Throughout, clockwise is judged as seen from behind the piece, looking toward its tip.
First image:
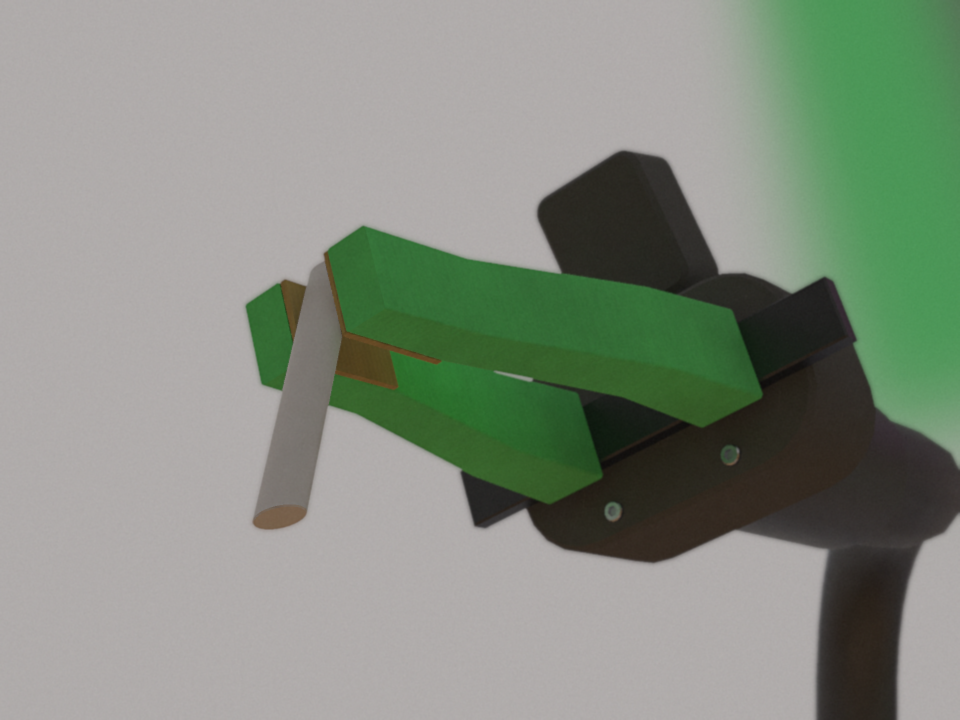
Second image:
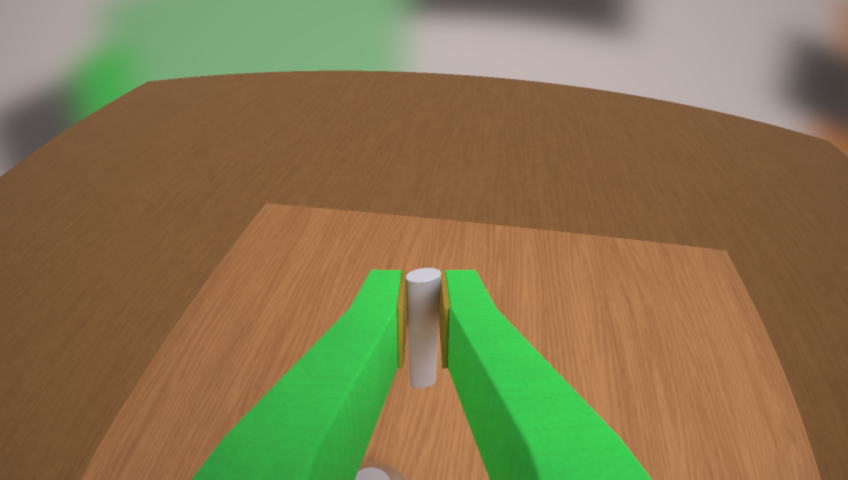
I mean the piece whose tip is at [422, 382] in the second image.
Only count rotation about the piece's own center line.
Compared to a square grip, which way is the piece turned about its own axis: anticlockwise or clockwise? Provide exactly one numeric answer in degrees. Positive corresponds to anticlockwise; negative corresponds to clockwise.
12

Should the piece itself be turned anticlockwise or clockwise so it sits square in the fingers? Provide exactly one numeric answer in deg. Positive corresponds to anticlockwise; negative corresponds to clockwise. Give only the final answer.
-12
